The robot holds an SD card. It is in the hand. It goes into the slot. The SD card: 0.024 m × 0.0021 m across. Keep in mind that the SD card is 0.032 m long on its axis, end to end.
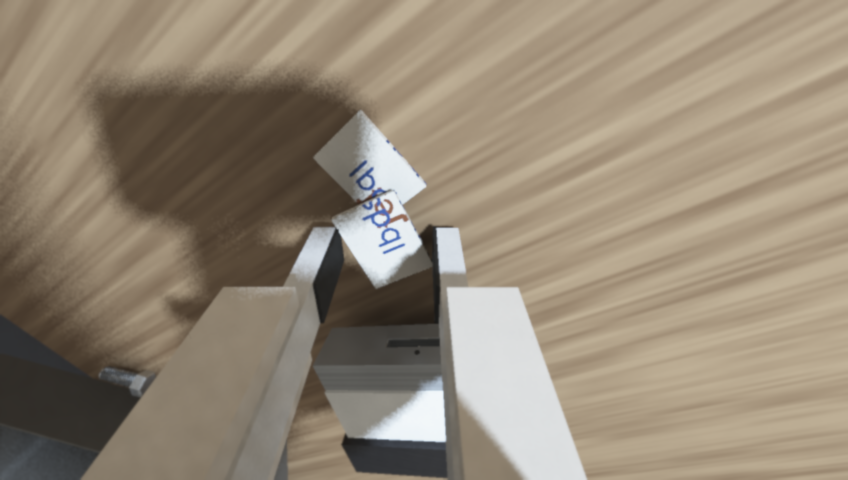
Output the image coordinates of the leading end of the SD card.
(404,276)
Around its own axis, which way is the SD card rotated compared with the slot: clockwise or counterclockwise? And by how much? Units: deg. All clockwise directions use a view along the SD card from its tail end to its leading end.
10 degrees counterclockwise
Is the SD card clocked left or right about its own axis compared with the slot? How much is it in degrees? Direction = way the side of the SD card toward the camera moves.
10 degrees right
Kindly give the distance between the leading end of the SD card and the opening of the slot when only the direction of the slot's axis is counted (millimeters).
22.6
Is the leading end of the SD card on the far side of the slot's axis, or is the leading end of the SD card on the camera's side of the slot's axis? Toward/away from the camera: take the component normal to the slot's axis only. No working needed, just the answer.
far side
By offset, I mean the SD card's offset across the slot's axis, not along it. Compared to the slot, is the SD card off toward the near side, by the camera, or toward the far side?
Toward the far side, 11.7 mm.
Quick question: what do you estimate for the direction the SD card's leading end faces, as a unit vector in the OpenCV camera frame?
[0.42, 0.80, 0.43]
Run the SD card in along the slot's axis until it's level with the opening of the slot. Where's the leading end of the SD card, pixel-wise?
(417,320)
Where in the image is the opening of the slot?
(419,342)
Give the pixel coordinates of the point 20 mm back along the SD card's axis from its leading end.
(379,233)
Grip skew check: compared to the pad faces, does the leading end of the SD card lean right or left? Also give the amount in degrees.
26 degrees right
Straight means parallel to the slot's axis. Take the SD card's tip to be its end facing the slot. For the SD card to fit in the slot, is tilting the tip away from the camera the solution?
Yes
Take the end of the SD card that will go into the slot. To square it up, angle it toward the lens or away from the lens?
Away from the lens
